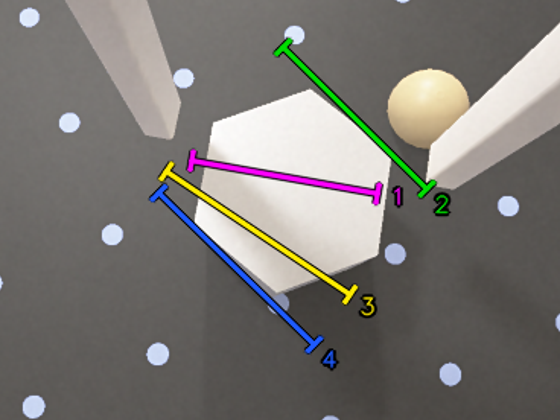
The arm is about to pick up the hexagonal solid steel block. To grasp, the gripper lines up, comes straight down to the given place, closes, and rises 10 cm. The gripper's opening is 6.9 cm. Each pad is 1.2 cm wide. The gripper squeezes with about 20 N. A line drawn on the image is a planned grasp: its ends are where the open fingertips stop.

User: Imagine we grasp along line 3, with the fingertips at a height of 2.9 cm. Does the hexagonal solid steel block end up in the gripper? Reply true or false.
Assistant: false
